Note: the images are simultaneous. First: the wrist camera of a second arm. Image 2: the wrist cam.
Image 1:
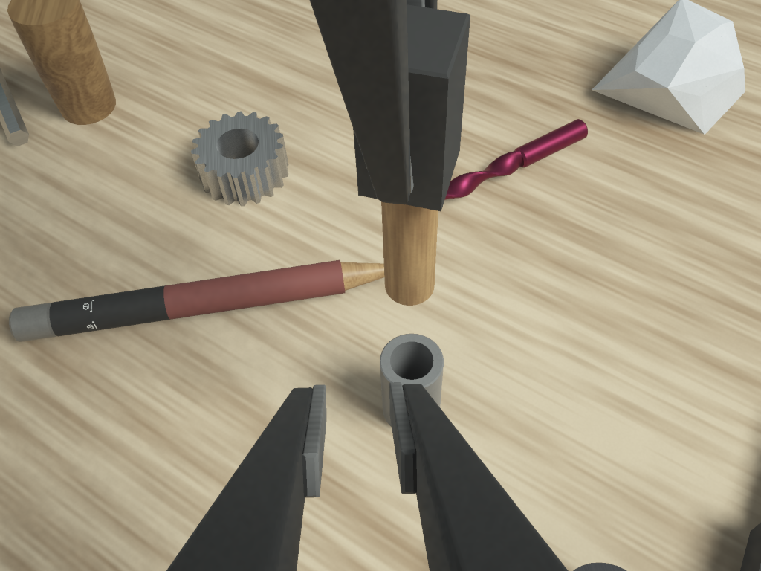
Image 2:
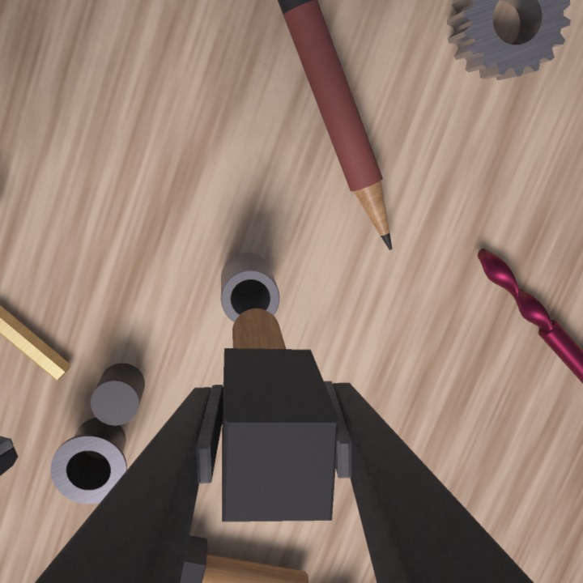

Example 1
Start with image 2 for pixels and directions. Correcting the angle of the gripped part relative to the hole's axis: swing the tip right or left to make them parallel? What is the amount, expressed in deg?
0°

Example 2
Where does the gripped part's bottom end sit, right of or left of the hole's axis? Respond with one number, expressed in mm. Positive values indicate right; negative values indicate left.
0

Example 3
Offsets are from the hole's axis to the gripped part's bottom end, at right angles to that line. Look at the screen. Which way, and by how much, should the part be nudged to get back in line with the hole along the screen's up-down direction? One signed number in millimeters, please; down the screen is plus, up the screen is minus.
+1 mm

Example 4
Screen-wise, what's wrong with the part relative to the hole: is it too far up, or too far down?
It's too far up on the screen.
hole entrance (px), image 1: [411, 360]
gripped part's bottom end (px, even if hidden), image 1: [409, 286]
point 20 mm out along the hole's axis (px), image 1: [412, 324]
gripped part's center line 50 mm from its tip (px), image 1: [410, 145]
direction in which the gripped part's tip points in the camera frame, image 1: [0.03, 0.57, 0.82]
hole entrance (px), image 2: [250, 298]
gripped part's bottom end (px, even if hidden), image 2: [256, 330]
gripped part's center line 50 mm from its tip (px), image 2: [268, 404]
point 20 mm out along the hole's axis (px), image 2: [253, 315]
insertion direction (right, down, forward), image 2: [-0.10, -0.23, 0.97]
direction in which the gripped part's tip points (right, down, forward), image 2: [-0.10, -0.23, 0.97]
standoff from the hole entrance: 38 mm
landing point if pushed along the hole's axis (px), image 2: [250, 296]
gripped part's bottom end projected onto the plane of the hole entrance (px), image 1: [409, 360]

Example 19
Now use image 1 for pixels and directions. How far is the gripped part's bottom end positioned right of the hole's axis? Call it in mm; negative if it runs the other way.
-1

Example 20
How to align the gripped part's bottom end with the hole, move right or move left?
right
